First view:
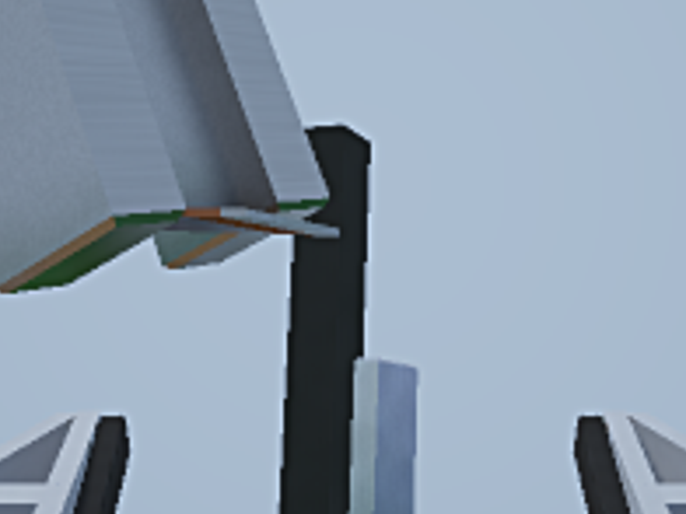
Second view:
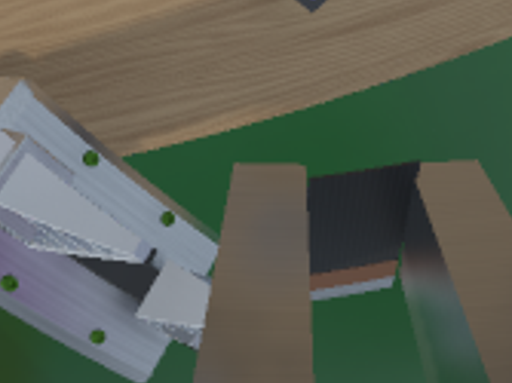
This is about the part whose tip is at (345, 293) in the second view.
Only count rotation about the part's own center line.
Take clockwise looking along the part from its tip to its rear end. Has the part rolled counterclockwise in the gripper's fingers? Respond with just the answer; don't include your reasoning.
no

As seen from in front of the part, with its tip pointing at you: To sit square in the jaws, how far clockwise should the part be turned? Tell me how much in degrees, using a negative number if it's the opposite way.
-11

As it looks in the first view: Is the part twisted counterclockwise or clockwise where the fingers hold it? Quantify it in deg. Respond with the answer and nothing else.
clockwise, 11°

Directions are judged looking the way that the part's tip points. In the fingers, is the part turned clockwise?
no
